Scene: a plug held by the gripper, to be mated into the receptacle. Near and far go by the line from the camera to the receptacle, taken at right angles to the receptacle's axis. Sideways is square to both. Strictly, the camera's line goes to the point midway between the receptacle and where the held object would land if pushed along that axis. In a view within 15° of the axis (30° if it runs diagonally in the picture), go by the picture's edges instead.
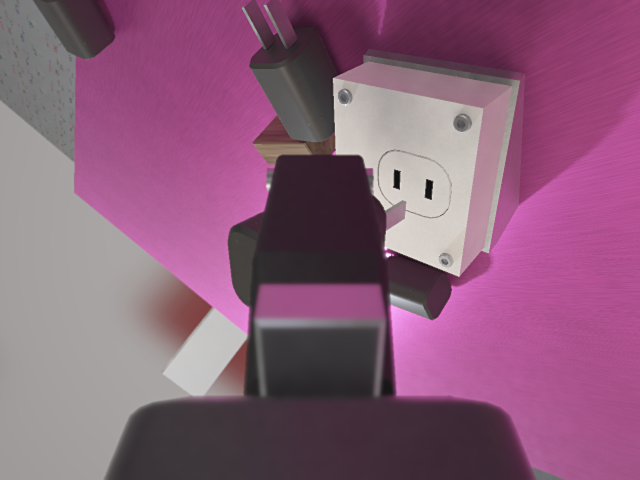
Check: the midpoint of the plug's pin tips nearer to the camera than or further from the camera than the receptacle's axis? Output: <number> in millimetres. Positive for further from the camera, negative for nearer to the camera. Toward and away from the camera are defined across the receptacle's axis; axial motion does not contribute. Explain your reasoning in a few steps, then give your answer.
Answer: Tip at [387, 203], receptacle at [412, 184]
Gap along the axis ≈ 15.5 mm
Pushed straight in, it lands at [411, 183]
Its miss has a component of 0.0 px nearer to the camera
Scale that way ≈ 2.24 px/mm
Offset = 0.0 / 2.24 = 0.0 mm
=> 0.0

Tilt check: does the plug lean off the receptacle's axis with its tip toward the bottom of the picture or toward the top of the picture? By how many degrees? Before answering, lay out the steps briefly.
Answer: Tip at [387, 203]
10 mm back along its center line: [369, 213]
If it were straight, that would be at [370, 217]
The difference has a component of 3.1 px toward the top of the picture
At about 3.16 px/mm, that's 3.1 / 3.16 = 1.0 mm
Its tail end leans asin(1.0 / 10) = 6° that way, so its tip points toward the bottom of the picture
=> down, 6 deg

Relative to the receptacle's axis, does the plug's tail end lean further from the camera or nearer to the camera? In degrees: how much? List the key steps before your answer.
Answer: If it were straight, the plug would be seen about 44° from end-on
It's seen about 41° from end-on
Its tail end leans 44 - 41 = 3° nearer to the camera, so its tip points further from the camera
=> nearer, 3 deg
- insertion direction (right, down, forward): [0.62, -0.48, 0.61]
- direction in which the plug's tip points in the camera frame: [0.66, -0.38, 0.65]
